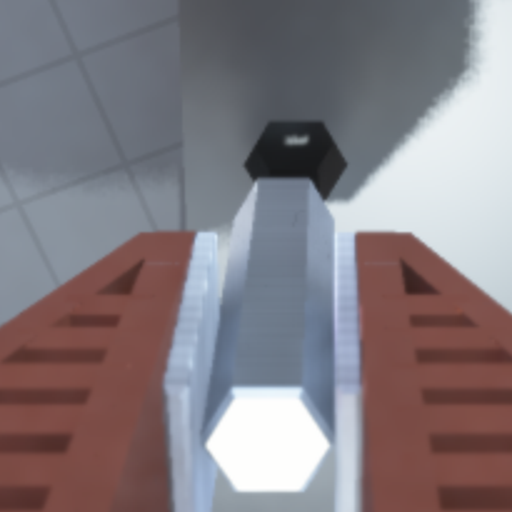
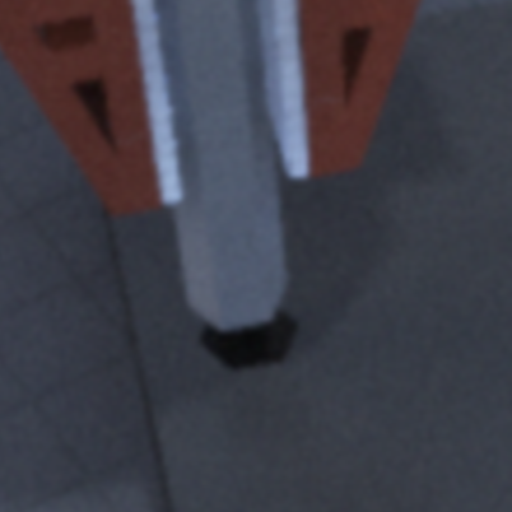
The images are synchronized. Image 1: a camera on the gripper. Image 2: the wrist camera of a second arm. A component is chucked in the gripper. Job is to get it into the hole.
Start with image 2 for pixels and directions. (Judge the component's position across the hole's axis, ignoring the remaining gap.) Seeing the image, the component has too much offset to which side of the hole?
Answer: The left
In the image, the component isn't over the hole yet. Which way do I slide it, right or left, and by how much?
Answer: Right, 1 mm
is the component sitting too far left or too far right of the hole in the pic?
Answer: too far left
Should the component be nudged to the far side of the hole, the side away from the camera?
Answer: Yes
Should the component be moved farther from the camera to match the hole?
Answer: Yes
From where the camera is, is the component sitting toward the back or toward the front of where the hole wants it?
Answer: front
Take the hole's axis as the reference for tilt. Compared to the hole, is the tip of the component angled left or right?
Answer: Right.
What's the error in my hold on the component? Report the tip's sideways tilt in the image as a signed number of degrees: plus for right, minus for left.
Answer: 2.5°
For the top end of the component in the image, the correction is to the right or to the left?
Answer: right
